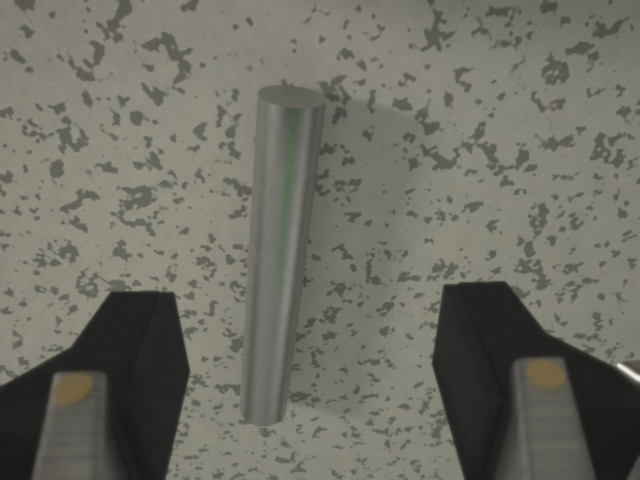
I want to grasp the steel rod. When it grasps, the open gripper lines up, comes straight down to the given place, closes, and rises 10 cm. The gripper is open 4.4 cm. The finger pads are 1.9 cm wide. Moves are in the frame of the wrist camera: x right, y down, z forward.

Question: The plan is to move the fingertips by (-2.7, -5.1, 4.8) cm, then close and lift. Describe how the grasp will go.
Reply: A finger hits the steel rod on the way in.
